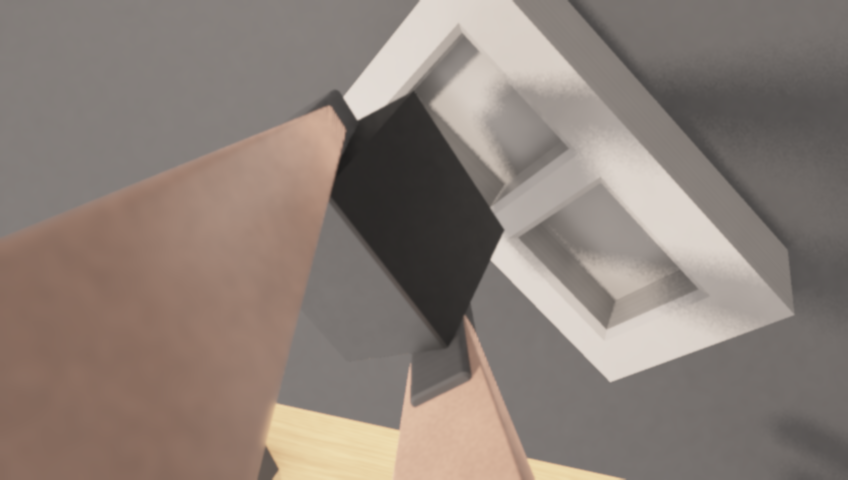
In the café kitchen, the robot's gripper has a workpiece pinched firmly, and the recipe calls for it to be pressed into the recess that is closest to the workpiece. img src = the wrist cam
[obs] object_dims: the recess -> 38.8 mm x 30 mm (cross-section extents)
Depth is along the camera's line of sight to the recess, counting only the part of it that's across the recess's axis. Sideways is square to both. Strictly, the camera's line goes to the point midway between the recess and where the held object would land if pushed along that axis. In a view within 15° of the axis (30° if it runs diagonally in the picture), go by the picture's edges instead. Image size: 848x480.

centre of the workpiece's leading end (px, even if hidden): [414, 181]
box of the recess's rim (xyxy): [389, 34, 567, 211]
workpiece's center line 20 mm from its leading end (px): [374, 238]
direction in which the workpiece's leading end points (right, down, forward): [0.39, -0.62, 0.68]
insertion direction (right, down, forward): [0.41, -0.54, 0.73]
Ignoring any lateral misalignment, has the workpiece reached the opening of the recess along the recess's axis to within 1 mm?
no
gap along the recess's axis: 31.8 mm
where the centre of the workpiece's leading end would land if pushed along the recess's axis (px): [465, 124]
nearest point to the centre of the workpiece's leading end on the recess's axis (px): [425, 189]
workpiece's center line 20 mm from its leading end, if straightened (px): [371, 229]
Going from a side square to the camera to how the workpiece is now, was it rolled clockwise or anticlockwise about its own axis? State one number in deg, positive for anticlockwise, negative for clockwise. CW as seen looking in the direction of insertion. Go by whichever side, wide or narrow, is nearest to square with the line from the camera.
-25.5
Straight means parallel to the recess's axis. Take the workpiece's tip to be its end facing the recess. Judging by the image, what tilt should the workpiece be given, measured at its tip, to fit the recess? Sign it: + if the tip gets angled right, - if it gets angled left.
4.1°
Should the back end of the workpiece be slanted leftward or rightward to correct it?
It should be slanted leftward.
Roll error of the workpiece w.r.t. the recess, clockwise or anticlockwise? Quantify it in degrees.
16.0° clockwise
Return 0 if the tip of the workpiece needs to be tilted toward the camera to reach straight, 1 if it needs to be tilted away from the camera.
1
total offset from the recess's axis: 2.9 mm
